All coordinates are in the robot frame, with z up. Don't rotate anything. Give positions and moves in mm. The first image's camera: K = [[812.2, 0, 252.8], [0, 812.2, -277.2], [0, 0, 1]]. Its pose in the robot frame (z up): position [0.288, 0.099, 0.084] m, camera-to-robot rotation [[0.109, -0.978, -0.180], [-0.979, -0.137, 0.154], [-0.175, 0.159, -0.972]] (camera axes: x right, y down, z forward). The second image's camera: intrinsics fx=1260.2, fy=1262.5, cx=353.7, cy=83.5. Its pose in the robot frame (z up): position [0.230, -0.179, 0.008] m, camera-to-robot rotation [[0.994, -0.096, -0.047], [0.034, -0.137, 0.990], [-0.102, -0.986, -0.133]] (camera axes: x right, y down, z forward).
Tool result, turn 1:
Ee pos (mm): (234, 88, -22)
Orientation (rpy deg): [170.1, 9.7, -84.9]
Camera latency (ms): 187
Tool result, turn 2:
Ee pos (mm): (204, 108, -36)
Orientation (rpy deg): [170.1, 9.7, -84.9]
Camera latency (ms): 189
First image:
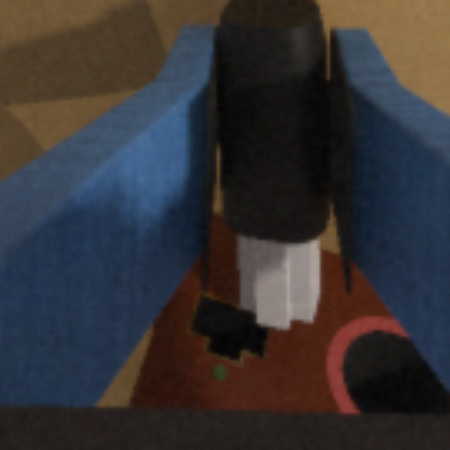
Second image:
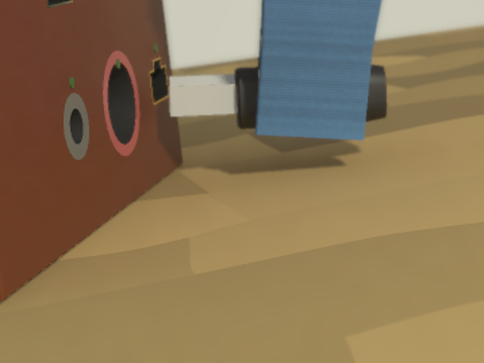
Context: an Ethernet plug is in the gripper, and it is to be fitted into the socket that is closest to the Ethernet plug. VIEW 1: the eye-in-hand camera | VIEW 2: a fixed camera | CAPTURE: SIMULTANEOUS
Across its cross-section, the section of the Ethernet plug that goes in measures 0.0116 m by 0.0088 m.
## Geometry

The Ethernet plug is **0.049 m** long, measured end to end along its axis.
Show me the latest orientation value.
[170.1, 9.7, -84.9]
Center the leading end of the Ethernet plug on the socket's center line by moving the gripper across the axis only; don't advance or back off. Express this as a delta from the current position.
(1, 7, 3)
